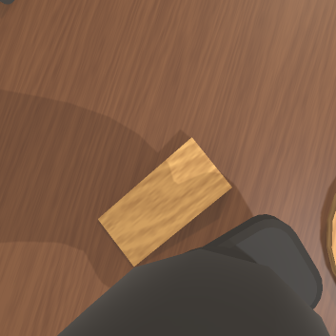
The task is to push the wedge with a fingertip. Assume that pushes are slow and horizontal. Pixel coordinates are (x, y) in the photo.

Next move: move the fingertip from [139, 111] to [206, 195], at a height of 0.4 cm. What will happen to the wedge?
It slides, and turns clockwise by about 35° (seen from above).
